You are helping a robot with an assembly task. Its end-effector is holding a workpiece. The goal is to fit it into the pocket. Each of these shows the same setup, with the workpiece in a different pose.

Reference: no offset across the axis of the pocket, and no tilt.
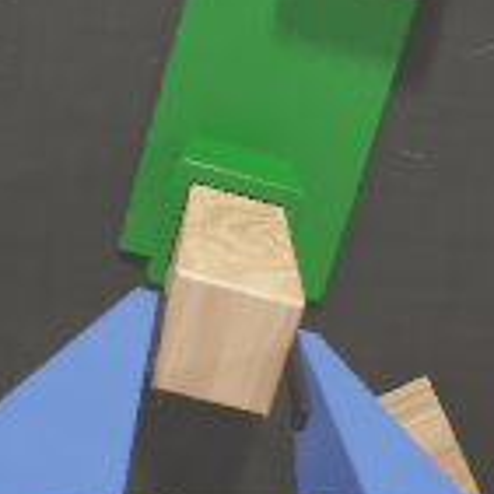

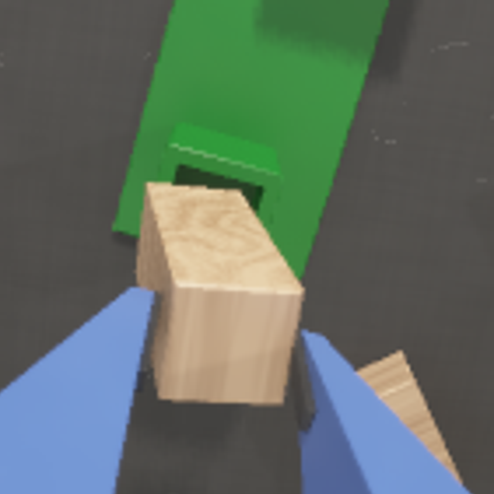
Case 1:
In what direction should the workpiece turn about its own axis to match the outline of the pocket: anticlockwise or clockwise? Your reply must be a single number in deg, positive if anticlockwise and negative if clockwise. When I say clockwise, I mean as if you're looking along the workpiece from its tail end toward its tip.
-8
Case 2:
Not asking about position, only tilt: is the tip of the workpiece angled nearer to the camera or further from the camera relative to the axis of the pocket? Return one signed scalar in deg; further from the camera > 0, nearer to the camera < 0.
-1
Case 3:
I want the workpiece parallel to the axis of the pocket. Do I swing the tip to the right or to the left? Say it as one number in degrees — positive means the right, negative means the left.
10
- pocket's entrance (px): [209, 217]

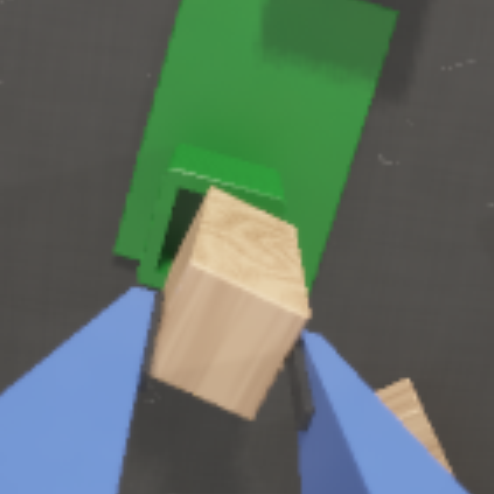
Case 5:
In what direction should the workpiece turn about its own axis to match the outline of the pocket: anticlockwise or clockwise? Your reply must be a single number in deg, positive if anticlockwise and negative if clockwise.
10
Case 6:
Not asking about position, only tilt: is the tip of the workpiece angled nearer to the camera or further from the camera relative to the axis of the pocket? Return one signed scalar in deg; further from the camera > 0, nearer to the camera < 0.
1
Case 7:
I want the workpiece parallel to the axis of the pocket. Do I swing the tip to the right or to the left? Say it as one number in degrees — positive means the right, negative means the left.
-1
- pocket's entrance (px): [210, 242]

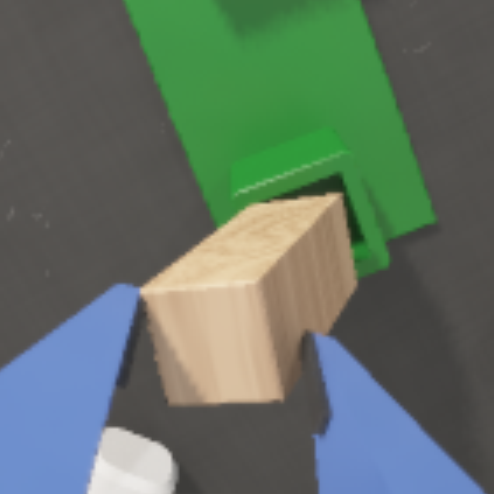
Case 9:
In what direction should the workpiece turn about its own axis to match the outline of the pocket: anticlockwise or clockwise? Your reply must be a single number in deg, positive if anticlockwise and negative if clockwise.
9
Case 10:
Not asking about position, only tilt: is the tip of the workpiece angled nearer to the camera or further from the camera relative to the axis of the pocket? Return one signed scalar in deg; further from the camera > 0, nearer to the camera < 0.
6
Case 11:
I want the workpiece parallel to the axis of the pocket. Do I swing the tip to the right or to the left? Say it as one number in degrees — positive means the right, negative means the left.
-19
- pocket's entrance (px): [311, 231]

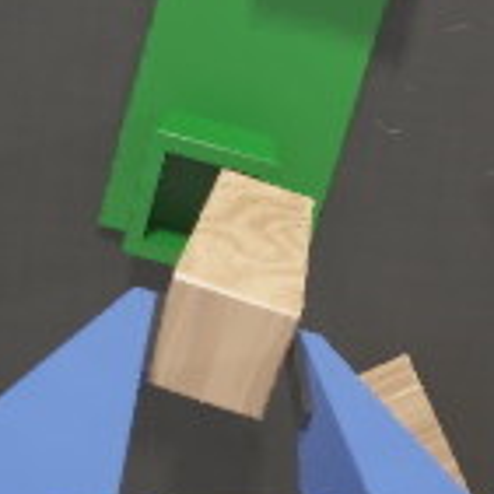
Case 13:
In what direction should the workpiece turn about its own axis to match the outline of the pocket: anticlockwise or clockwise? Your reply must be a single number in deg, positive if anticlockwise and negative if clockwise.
2
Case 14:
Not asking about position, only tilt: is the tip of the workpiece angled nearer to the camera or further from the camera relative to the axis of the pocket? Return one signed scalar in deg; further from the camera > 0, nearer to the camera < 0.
-4
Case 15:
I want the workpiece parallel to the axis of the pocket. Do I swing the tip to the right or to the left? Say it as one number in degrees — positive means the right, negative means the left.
-7
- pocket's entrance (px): [200, 209]

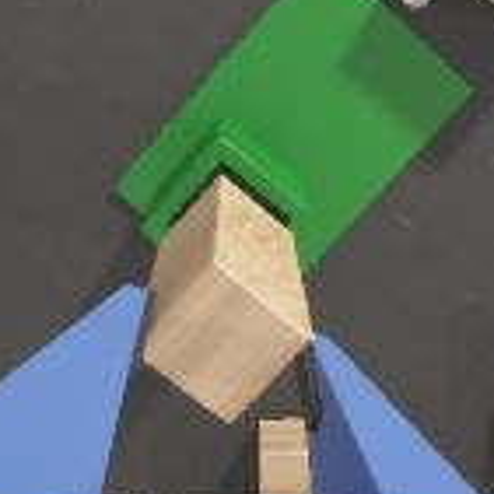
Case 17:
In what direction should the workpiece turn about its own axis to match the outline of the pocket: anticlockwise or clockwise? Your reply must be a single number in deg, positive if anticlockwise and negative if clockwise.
0
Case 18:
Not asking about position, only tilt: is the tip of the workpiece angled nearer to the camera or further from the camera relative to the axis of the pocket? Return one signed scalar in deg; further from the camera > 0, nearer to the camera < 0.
0
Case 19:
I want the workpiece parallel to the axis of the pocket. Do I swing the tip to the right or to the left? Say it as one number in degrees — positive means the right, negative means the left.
0
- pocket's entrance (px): [226, 223]

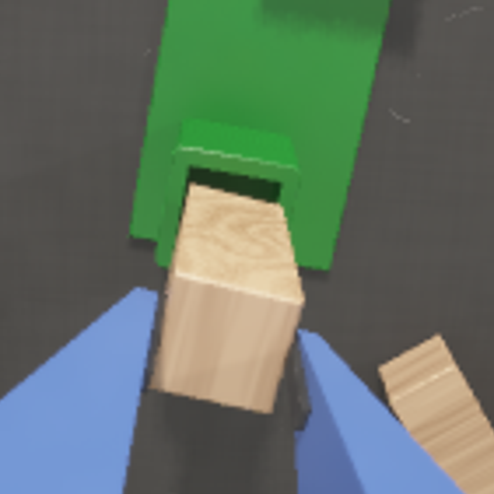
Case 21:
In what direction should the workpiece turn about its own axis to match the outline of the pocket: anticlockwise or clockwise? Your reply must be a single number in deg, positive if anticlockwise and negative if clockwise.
4
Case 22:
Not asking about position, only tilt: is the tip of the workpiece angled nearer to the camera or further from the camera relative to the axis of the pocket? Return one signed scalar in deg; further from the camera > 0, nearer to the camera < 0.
2
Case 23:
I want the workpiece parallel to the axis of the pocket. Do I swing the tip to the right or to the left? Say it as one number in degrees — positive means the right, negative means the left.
0
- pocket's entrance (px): [227, 218]

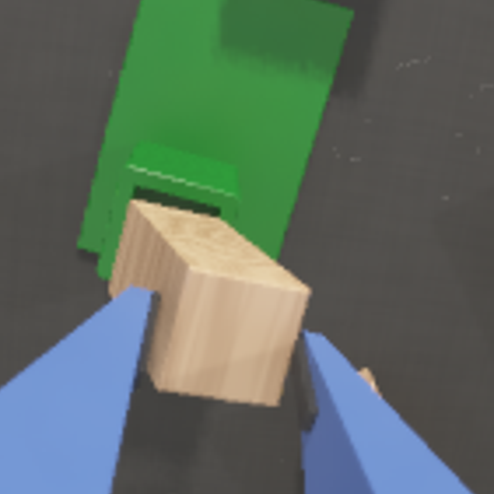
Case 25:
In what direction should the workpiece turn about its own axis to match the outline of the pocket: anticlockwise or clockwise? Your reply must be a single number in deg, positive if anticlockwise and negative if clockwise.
0
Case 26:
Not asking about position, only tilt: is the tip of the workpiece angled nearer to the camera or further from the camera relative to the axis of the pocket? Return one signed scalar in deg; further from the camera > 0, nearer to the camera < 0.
7
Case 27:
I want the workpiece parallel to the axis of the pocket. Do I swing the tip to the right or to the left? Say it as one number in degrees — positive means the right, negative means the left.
14
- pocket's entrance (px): [166, 237]
